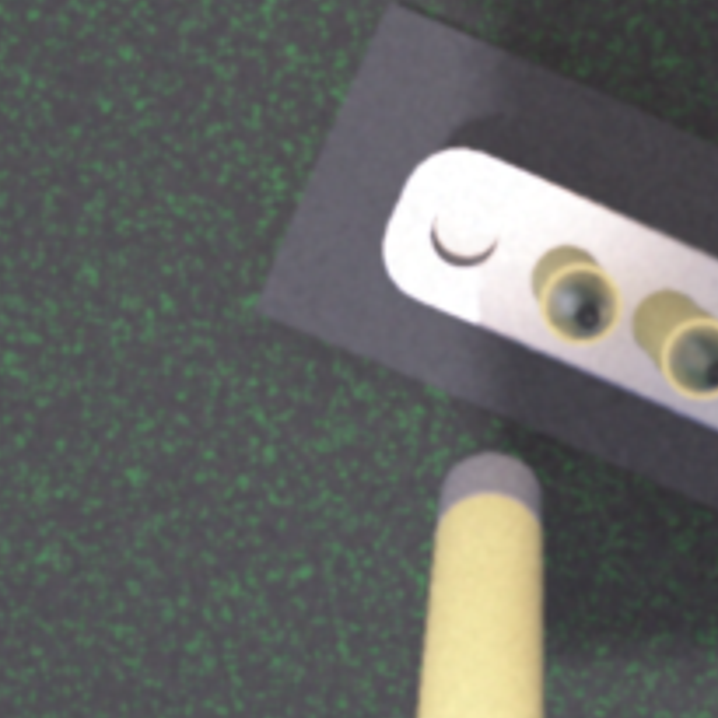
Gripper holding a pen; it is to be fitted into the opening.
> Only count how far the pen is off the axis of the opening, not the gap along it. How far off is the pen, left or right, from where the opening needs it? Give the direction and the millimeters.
4 mm right
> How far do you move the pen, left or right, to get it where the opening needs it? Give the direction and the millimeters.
4 mm left
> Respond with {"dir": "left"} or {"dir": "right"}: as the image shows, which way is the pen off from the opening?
{"dir": "right"}
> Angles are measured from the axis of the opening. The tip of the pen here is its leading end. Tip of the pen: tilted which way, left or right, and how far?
2° to the right
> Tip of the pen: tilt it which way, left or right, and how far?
2° to the left
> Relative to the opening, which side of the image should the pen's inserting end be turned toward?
Left
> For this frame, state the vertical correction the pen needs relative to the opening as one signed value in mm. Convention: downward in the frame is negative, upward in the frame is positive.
+22 mm
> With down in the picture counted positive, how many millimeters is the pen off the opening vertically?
22 mm
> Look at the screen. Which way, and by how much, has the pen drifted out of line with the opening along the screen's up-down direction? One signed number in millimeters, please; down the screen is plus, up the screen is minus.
+22 mm
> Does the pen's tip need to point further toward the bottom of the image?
Yes
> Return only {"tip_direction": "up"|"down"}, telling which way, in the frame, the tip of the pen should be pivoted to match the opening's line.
{"tip_direction": "down"}
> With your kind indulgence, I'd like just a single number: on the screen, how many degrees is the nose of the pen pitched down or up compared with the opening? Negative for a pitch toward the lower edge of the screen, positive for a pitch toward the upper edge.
+15°
